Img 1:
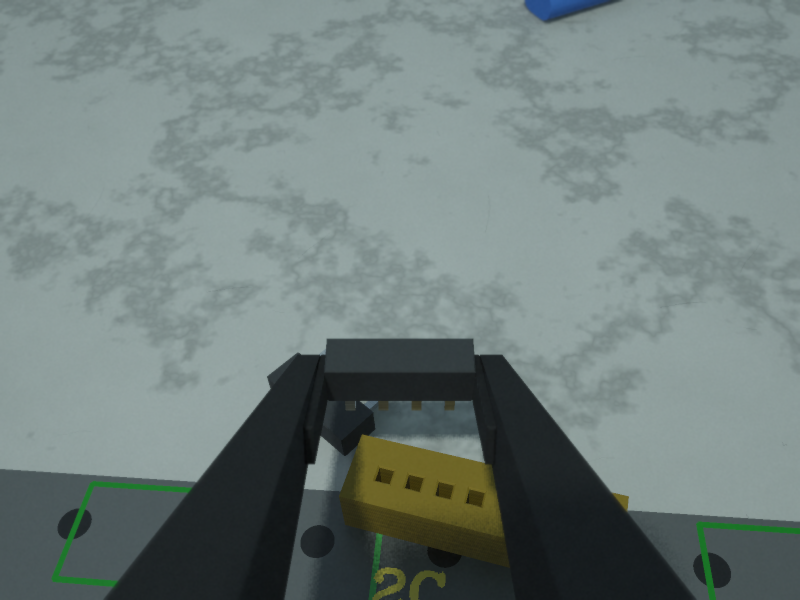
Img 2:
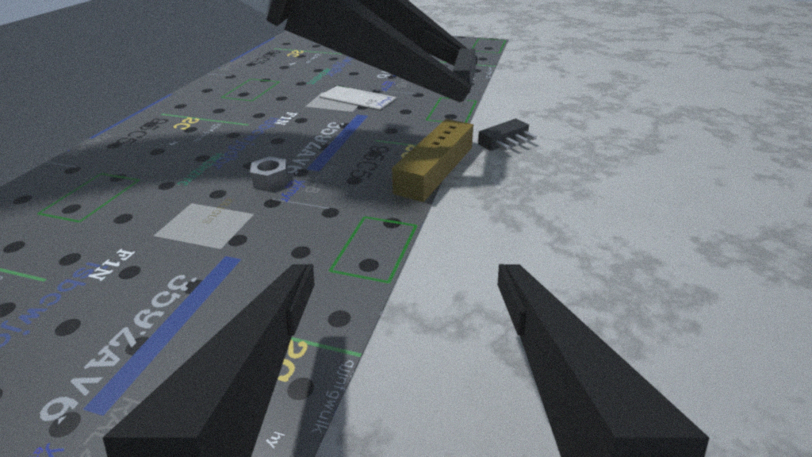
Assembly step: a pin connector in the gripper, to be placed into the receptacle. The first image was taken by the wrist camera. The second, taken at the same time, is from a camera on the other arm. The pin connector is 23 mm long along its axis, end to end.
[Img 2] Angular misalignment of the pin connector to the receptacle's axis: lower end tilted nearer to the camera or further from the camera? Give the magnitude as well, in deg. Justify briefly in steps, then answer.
Lower end at (465, 97)
20 mm back along its center line: (464, 63)
If it were straight, that would be at (467, 62)
The difference has a component of 0.4 px nearer to the camera
At about 0.58 px/mm, that's 0.4 / 0.58 = 0.7 mm
Its upper end leans asin(0.7 / 20) = 2° that way, so its lower end points further from the camera
So: 2° further
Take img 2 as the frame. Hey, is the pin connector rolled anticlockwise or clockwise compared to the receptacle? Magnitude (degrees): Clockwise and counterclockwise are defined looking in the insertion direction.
16° anticlockwise
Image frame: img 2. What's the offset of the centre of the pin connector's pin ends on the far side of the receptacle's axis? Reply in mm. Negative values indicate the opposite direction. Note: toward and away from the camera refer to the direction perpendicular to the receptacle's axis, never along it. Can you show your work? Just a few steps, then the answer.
Img 2: lower end at (465, 97), receptacle at (444, 134)
Img 1: lower end at (400, 406), receptacle at (429, 485)
Let g be the gap along the axis, d the offset away from img 2's camera, and s the offset to the right in img 2
s ≈ 11.1 mm
In img 2 it looks 21.1 mm out along the axis: 0.9 g + 0.43 d - 0.01 s = 21.1
In img 1 it looks -6.6 mm across the axis (right is positive): -1.0 d - 0.1 s = -6.6
Solving: g = 20.9 mm, d = 5.5 mm
So: 5.5
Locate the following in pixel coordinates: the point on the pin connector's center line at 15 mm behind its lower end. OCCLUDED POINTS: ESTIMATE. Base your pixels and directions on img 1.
(400, 372)
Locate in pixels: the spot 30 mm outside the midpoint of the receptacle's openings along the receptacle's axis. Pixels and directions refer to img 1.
(427, 421)
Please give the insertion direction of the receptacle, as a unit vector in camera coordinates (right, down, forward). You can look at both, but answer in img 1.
[0.04, 0.67, 0.74]
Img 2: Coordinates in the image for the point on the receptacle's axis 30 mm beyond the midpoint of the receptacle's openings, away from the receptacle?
(446, 85)
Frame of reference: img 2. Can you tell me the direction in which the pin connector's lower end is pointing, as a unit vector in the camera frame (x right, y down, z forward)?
[0.09, 0.79, 0.61]
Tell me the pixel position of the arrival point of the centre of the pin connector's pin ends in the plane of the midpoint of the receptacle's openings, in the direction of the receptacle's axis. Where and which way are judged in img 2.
(463, 131)
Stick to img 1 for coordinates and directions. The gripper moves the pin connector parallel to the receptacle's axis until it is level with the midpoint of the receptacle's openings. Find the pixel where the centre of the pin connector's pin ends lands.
(403, 450)
